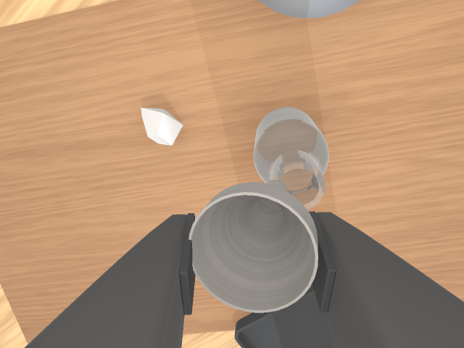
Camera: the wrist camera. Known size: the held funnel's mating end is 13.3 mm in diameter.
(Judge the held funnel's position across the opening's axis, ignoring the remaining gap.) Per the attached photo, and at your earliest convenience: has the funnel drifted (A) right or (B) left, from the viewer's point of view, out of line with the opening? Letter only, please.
B
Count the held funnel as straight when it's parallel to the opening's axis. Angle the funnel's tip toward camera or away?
toward
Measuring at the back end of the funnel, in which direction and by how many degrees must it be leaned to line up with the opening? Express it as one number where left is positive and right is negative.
-7°
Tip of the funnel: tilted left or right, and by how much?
Right by 7°
